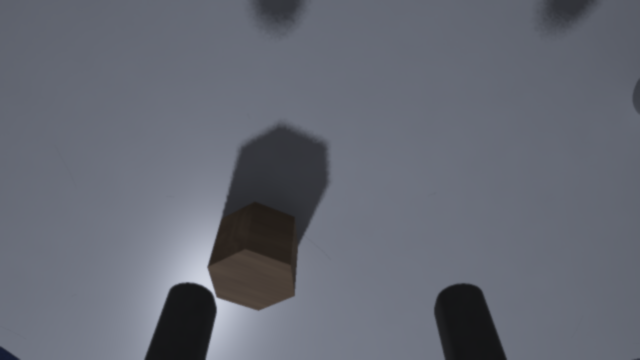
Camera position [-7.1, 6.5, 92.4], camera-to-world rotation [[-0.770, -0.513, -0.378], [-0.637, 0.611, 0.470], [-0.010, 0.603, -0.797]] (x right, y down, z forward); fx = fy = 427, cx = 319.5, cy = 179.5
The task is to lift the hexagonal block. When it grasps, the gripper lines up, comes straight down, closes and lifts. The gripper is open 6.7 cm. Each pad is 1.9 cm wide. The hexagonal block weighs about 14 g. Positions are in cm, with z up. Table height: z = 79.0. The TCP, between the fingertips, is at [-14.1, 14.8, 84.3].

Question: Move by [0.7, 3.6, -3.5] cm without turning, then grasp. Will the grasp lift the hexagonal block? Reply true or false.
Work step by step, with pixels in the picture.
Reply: Open fingertips: [173, 264] and [338, 265]
Their height above the table: 1.8 cm
Way in: clear.
The fingers overlap it by 0.9 cm from their tips.
Width at the pads: 3.1 cm
Once gripped, the pads press on it head-on.
Weight: about 14 g
Center of mass: [256, 256], 0.1 cm horizontally from the middle of where it's gripped
The pads can hold that.
Answer: true
